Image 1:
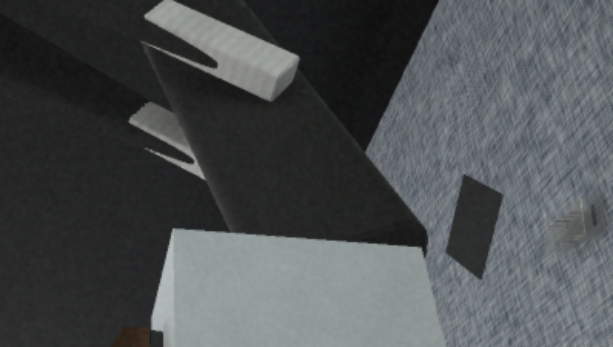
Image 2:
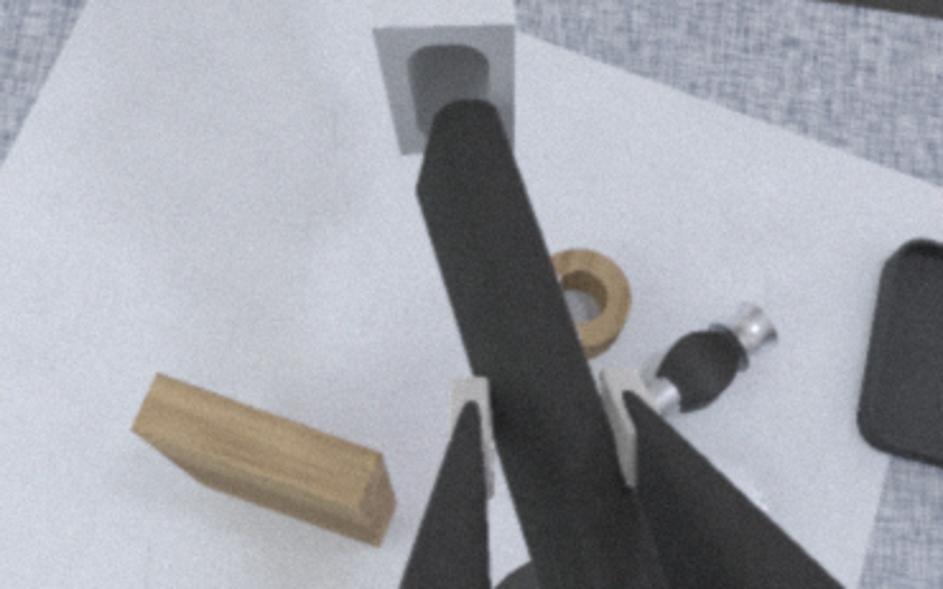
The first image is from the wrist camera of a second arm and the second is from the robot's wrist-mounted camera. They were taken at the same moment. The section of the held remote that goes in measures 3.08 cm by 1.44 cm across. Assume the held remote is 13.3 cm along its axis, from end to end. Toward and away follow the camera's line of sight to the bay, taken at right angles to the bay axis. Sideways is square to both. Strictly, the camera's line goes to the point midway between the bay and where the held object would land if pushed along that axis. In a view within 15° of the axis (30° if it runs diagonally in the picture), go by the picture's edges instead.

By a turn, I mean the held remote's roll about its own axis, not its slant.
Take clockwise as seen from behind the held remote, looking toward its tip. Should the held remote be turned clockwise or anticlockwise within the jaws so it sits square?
Anticlockwise

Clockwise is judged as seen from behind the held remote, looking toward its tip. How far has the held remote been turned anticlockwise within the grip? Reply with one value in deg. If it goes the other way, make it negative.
-17

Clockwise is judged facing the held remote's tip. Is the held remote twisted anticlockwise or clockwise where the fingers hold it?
Anticlockwise
